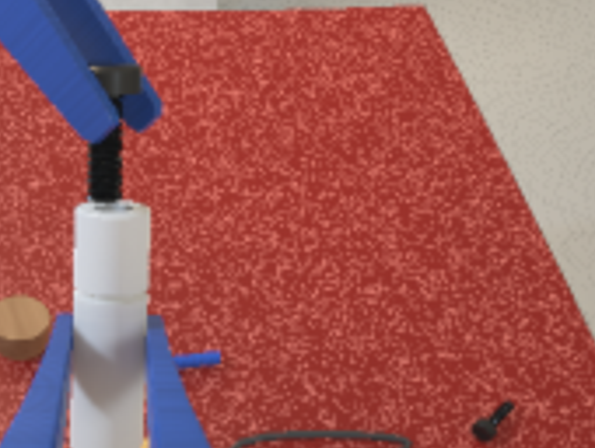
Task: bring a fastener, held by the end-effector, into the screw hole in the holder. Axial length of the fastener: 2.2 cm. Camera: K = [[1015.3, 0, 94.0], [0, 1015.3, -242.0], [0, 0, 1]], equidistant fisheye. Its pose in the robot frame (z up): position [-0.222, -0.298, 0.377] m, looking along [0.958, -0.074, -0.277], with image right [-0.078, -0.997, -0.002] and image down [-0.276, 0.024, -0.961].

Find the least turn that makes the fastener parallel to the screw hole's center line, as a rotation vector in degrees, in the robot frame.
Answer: [0, 0, 0]
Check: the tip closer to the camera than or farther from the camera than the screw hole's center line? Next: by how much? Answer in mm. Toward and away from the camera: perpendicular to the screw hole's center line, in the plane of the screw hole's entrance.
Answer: Hard to tell from this view: probably between 8 mm closer and 3 mm farther. A closer look or another angle would help.
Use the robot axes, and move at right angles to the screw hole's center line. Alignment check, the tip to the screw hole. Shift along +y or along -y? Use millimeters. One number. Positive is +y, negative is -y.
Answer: -2
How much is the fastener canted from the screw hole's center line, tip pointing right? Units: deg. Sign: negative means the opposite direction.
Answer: 0
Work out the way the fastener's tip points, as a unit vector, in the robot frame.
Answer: [-0.48, 0.06, -0.88]
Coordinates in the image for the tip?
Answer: (104, 199)
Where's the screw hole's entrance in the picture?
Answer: (113, 207)
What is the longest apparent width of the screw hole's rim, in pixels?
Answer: 40 px
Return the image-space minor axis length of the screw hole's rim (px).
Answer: 8 px
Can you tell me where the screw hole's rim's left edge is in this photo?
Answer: (93, 207)
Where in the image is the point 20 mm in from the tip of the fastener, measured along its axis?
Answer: (106, 78)
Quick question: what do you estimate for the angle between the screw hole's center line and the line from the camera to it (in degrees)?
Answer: 77°
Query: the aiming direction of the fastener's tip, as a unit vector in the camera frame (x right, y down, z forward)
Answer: [-0.02, 0.98, -0.22]
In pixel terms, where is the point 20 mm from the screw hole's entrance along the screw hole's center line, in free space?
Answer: (116, 87)
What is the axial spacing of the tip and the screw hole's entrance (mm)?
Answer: 2 mm
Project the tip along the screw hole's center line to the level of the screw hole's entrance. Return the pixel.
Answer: (104, 209)
